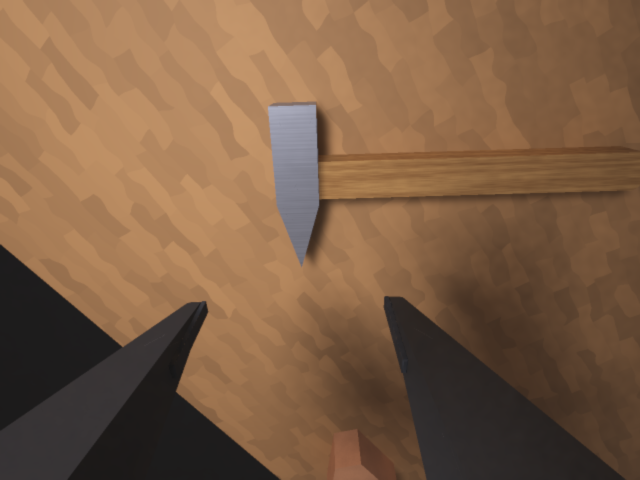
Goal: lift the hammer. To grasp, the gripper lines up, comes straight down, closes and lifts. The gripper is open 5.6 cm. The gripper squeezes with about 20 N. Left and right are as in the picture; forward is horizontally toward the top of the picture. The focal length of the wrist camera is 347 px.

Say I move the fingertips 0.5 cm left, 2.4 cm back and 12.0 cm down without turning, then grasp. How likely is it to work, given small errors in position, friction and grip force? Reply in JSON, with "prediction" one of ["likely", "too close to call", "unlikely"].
{"prediction": "too close to call"}
